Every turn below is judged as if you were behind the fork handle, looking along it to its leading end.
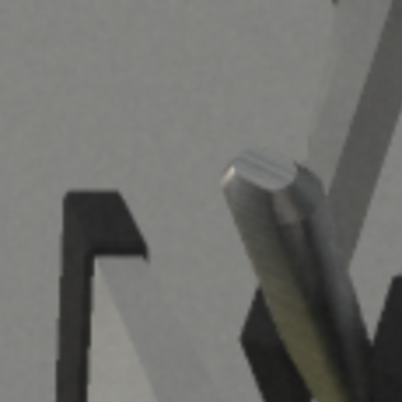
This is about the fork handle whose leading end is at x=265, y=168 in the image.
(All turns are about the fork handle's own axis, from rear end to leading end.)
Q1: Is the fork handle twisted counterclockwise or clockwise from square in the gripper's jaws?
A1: counterclockwise
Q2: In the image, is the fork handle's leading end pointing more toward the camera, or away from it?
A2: toward
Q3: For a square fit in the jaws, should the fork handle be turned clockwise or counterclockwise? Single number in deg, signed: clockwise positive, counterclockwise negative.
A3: 18
